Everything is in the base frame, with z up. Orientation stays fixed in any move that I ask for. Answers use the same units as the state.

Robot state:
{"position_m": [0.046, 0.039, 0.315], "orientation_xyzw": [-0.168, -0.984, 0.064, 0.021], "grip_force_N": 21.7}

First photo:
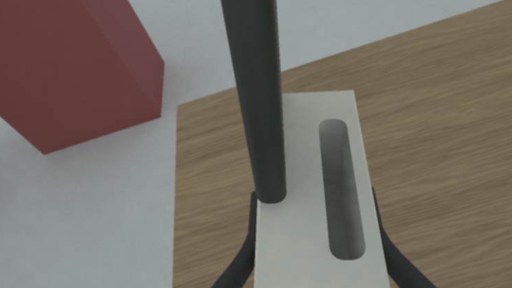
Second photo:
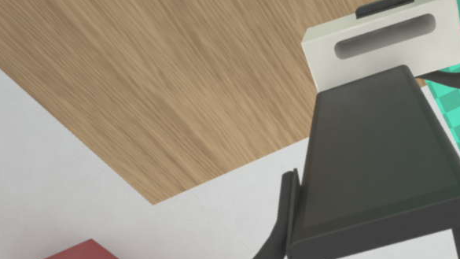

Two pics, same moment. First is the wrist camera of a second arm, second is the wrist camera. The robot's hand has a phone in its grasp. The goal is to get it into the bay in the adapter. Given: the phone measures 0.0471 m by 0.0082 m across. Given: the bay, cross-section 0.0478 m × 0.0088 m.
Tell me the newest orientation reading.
[-0.168, -0.984, 0.064, 0.021]
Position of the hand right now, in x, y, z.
[0.046, 0.039, 0.315]
